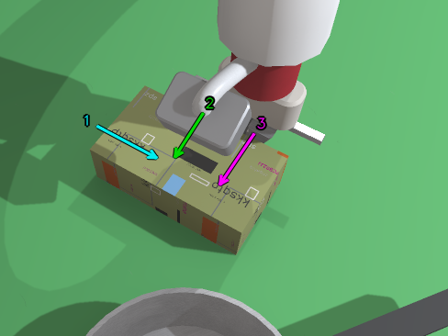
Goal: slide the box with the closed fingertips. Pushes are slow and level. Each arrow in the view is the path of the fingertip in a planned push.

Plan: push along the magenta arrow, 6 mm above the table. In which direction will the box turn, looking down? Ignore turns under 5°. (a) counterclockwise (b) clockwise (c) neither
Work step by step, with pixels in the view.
The push goes from (253, 134) to (220, 184).
In the view, it goes mostly down.
The center of mass is at (188, 166). Projected to the push's height, it's at (188, 176).
The push's line passes right of the center of mass.
Pushing down, right of the center of mass, turns it clockwise.
Answer: b
